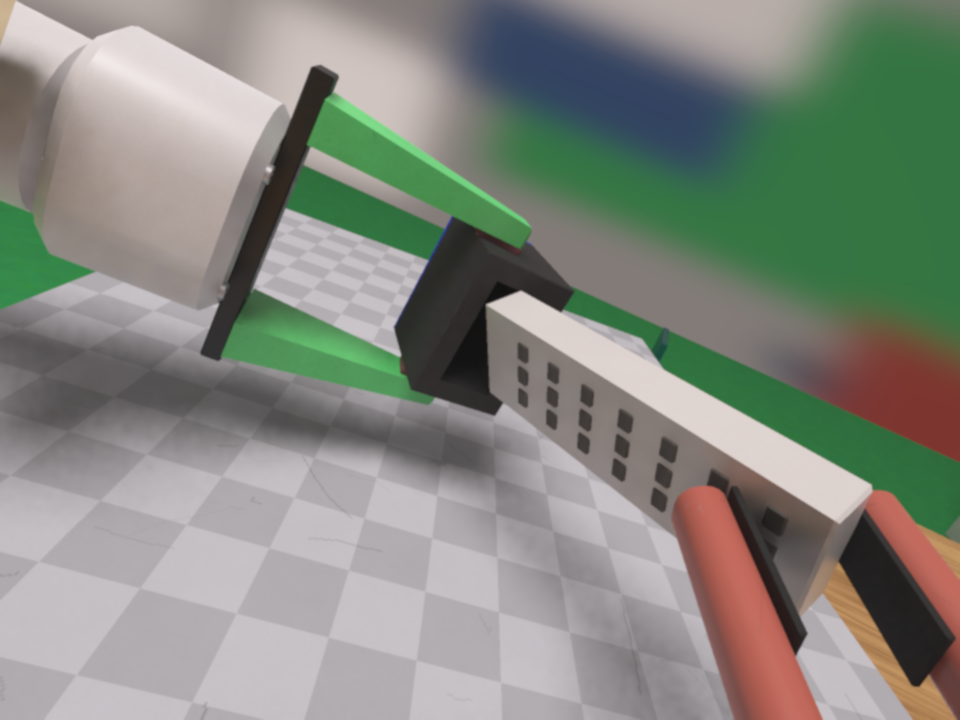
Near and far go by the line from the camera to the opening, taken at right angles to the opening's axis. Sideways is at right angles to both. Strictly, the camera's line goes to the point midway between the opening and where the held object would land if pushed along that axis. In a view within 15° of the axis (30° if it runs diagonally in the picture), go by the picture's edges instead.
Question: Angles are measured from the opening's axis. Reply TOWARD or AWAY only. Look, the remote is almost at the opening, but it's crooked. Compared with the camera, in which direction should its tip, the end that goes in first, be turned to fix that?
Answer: AWAY
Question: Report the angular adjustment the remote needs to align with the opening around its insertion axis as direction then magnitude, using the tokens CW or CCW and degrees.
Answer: CW 33
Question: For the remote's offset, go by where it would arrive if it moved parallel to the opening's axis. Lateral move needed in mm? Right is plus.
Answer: -3 mm
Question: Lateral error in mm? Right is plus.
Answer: 3 mm
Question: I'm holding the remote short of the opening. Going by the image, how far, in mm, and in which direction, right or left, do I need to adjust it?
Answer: 3 mm, left
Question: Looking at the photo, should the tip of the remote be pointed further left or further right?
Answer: It should be pointed further right.
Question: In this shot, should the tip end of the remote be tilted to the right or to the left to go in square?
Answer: It should be tilted to the right.
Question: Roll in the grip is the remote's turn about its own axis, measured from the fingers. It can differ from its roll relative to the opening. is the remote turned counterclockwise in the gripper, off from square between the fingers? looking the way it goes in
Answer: yes
